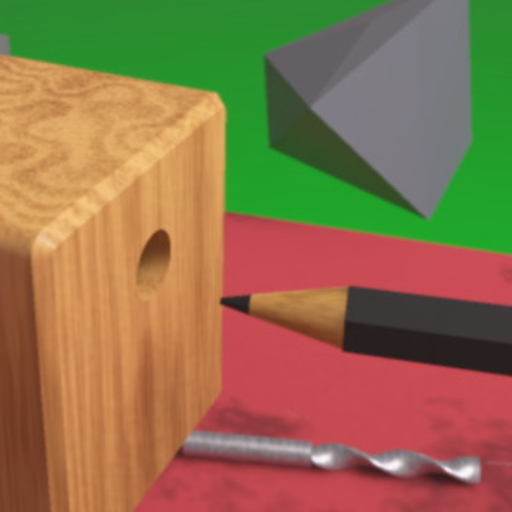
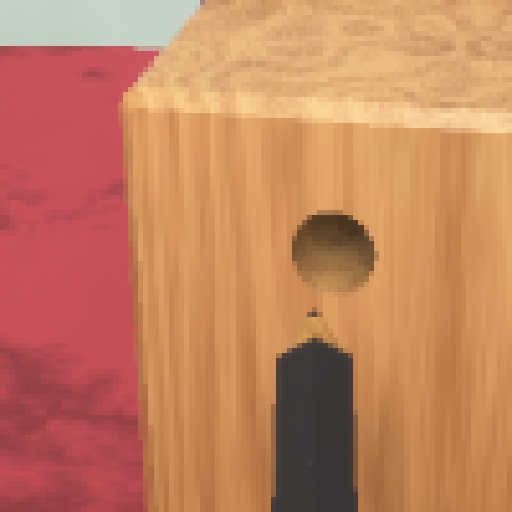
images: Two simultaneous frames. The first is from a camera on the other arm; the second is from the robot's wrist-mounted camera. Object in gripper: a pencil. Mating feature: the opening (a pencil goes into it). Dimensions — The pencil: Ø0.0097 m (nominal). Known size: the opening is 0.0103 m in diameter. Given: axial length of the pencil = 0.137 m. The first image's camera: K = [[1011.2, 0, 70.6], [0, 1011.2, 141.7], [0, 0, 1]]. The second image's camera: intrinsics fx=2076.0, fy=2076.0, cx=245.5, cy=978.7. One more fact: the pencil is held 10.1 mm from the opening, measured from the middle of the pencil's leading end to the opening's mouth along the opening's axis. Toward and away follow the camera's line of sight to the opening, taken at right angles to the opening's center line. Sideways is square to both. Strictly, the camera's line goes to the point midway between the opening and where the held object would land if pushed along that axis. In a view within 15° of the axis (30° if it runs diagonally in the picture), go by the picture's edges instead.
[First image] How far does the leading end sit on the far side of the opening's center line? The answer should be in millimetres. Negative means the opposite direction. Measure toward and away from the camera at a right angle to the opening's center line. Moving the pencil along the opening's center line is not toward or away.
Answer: +2
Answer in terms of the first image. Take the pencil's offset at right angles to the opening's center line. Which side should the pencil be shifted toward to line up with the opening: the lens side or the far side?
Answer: the lens side
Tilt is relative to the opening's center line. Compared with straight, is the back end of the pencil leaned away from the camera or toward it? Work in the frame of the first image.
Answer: Away from the camera
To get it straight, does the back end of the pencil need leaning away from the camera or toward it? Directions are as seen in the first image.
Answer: Toward the camera
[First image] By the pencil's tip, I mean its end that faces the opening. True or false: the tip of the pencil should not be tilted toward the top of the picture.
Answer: False
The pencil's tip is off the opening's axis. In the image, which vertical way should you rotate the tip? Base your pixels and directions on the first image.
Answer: Up
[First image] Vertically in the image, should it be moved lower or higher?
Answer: Higher
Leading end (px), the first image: (220, 300)
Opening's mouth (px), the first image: (154, 264)
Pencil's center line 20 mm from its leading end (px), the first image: (372, 321)
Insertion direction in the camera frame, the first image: [-0.84, -0.19, 0.50]
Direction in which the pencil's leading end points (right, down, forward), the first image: [-0.95, -0.09, 0.32]
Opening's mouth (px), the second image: (333, 254)
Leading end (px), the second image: (314, 313)
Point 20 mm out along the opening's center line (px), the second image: (292, 326)
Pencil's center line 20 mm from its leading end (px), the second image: (314, 391)
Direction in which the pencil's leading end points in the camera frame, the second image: [0.02, -0.67, 0.75]
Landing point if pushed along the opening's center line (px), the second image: (334, 277)
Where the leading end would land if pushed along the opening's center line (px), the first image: (154, 281)
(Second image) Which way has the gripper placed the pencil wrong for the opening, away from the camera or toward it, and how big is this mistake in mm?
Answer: Away from the camera, 2 mm.
